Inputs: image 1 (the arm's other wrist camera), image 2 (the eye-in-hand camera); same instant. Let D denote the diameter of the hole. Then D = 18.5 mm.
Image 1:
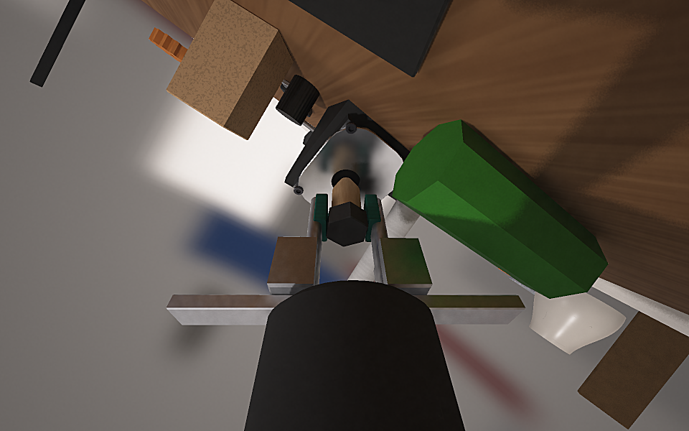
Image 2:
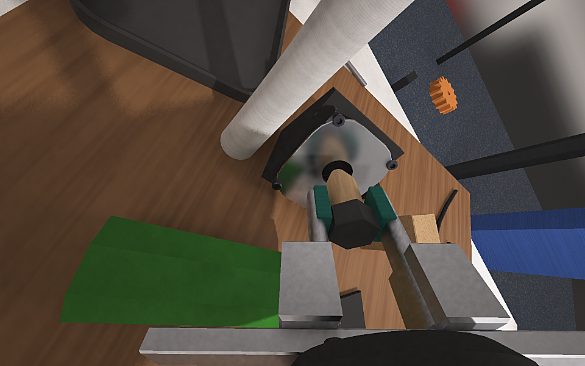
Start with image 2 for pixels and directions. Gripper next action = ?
It's lined up and straight, so guide it straight in.
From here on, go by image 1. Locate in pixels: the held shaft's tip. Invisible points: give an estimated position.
(345, 183)
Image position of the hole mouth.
(345, 181)
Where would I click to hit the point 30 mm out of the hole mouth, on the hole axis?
(346, 213)
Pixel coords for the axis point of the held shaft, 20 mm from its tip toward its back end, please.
(346, 203)
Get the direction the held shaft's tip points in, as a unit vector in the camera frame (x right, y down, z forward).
[-0.01, -0.68, 0.74]
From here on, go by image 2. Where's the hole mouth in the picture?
(337, 173)
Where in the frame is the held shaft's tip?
(337, 174)
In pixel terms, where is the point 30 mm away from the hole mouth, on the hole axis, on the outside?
(347, 209)
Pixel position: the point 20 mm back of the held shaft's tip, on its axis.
(343, 198)
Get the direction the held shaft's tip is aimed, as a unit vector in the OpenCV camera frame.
[-0.01, -0.64, 0.77]
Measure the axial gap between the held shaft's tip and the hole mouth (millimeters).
1.4
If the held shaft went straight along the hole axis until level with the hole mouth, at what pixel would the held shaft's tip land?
(337, 173)
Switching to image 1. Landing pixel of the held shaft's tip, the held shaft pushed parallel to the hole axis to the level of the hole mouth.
(345, 181)
